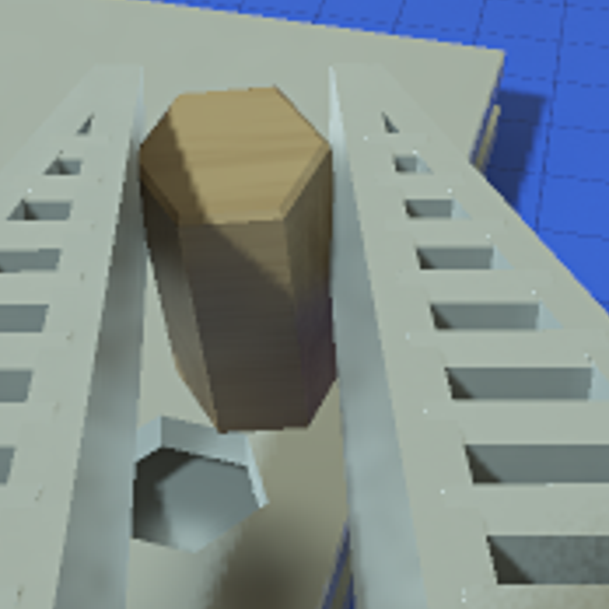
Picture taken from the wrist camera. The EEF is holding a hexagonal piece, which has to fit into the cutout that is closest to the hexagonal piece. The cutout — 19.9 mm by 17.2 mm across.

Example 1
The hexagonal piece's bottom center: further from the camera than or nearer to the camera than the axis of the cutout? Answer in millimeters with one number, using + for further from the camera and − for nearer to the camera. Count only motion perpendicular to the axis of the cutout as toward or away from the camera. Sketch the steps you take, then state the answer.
Bottom at (261, 368), cutout at (176, 480)
Gap along the axis ≈ 13.5 mm
Pushed straight in, it lands at (261, 467)
Its miss has a component of 11.6 px further from the camera
Scale that way ≈ 7.03 px/mm
Offset = 11.6 / 7.03 = 1.7 mm
=> 1.7

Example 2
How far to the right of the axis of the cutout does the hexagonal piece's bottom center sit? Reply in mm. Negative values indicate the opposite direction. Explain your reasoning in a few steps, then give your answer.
Bottom at (261, 368), cutout at (176, 480)
Gap along the axis ≈ 13.5 mm
Pushed straight in, it lands at (261, 467)
Its miss has a component of 85.4 px to the right
Scale that way ≈ 9.58 px/mm
Offset = 85.4 / 9.58 = 8.9 mm
=> 8.9

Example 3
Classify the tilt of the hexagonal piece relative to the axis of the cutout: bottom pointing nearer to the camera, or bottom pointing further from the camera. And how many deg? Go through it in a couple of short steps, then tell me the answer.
Bottom at (261, 368)
30 mm back along its center line: (231, 173)
If it were straight, that would be at (263, 111)
The difference has a component of 49.0 px nearer to the camera
At about 6.11 px/mm, that's 49.0 / 6.11 = 8.0 mm
Its top leans asin(8.0 / 30) = 15° that way, so its bottom points further from the camera
=> Further, 15°

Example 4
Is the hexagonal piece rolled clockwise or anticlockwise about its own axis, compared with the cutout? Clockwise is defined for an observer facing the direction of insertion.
Anticlockwise

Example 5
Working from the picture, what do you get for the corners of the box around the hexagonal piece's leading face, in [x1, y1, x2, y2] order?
[188, 310, 336, 430]

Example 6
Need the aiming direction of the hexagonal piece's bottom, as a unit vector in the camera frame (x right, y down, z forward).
[0.11, 0.69, 0.72]

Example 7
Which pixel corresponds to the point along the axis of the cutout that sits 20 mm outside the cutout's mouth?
(170, 330)

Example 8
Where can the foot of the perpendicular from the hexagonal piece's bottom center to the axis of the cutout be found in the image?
(172, 381)
